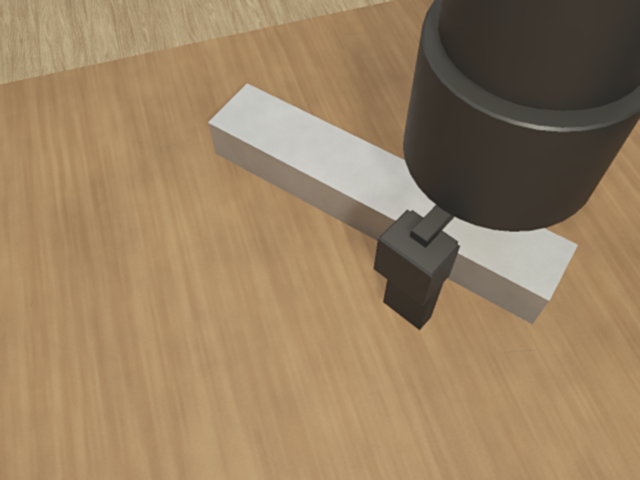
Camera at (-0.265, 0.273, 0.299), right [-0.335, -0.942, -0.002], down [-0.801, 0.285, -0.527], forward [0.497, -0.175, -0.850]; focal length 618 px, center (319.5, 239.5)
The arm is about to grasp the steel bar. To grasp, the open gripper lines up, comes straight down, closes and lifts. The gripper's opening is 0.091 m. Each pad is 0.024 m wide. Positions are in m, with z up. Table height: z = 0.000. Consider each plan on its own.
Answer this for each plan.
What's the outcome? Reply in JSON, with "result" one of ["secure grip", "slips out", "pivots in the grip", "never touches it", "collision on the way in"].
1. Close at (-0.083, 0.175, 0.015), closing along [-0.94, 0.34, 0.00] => {"result": "slips out"}
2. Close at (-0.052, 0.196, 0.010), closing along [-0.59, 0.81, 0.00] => {"result": "pivots in the grip"}
